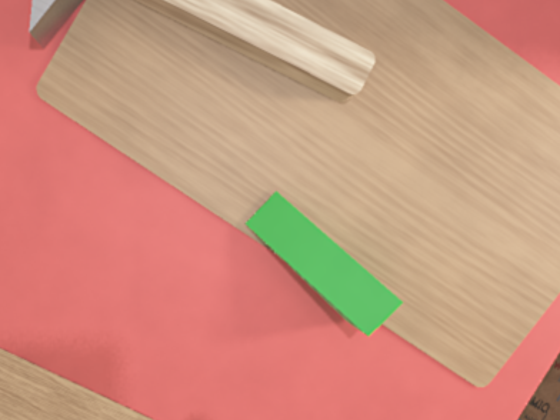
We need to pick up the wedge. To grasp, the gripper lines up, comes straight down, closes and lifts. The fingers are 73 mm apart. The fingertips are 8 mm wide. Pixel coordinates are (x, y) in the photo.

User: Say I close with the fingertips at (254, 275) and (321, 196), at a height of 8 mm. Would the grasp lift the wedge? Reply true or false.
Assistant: true
